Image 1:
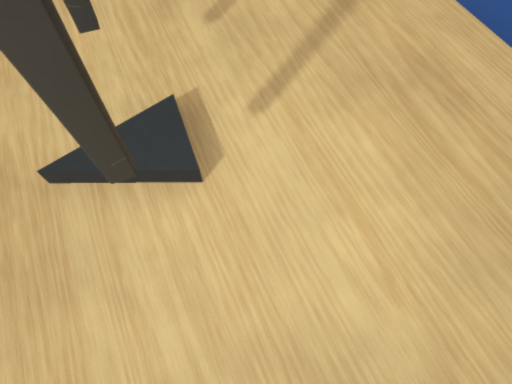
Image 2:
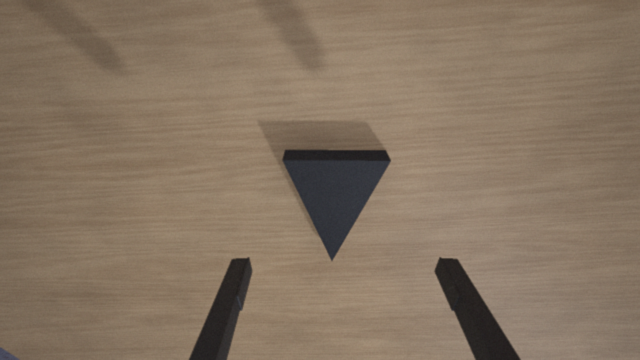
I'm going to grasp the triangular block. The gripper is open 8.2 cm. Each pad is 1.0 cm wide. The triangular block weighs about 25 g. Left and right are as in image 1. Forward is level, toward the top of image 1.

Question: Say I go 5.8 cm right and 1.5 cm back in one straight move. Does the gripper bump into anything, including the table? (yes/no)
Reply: no
